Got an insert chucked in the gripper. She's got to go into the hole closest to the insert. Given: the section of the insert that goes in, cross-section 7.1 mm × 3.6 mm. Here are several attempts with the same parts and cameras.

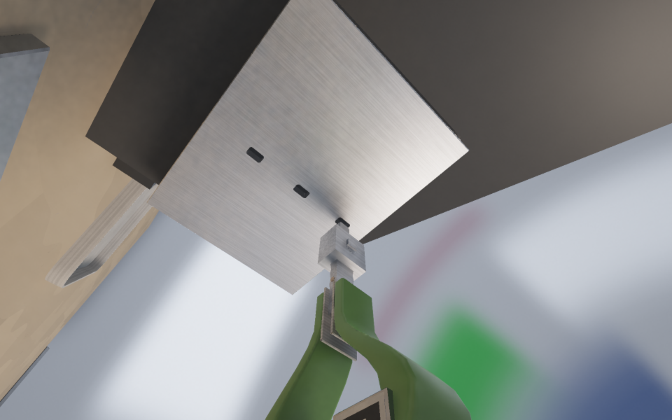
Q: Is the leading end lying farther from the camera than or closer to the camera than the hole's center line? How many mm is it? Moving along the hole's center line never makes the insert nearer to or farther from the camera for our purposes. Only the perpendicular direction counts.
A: 0.0 mm
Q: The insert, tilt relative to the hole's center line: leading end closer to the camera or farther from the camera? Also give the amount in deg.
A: 0 degrees
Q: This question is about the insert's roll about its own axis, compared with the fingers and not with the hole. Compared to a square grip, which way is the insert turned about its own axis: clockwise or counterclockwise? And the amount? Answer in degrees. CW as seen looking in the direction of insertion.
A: 0 degrees
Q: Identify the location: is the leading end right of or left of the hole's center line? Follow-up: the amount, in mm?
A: 0.0 mm
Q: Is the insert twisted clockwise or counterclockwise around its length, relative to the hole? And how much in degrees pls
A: 0 degrees
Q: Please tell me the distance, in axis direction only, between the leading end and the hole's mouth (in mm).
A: 2.4 mm

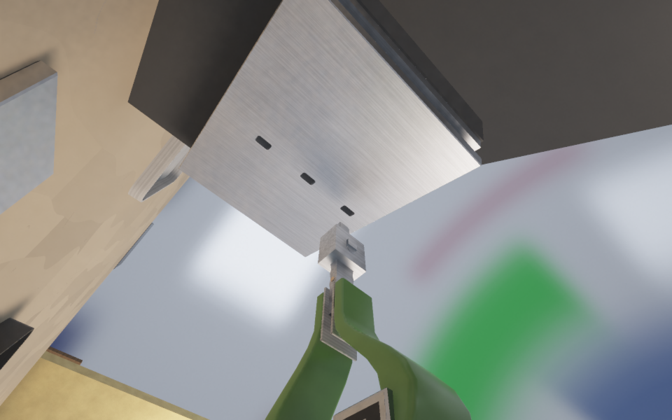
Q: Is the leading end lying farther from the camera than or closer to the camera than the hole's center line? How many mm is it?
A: farther, 0.3 mm
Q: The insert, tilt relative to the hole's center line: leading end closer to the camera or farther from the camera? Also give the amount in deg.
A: farther, 18 degrees
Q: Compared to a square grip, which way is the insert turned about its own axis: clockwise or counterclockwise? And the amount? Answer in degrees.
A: 0 degrees
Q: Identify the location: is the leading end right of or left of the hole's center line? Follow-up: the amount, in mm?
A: right, 0.1 mm
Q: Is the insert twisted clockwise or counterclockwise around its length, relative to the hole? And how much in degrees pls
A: 0 degrees
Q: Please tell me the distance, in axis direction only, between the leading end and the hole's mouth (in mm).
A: 10.9 mm

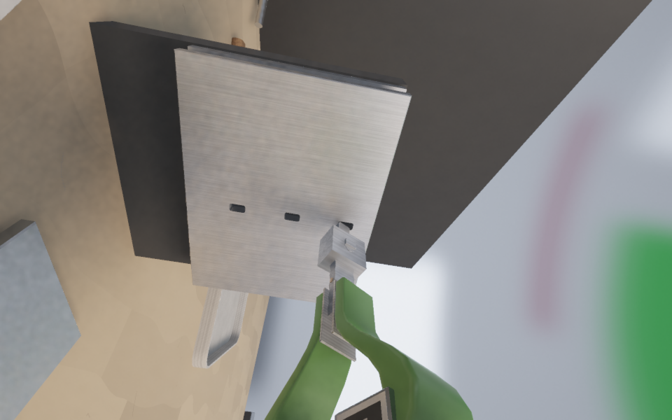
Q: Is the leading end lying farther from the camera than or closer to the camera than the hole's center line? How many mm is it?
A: closer, 0.2 mm
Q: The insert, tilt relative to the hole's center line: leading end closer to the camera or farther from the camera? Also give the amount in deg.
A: 0 degrees
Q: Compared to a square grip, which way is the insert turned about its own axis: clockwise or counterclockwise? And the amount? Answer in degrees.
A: counterclockwise, 8 degrees
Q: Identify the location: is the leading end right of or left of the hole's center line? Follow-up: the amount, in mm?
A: left, 1.5 mm
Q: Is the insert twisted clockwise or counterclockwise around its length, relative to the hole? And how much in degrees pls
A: clockwise, 25 degrees
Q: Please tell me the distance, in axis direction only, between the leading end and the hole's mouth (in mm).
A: 0.5 mm
